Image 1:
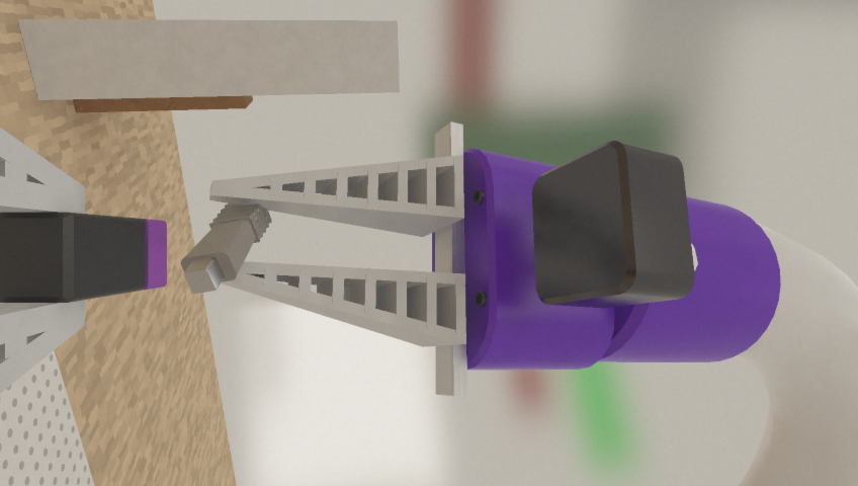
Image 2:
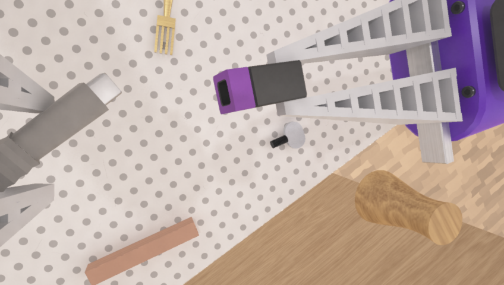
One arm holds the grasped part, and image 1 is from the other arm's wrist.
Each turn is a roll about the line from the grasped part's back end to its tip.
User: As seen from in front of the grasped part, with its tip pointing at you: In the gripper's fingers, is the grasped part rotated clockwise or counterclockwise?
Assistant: counterclockwise
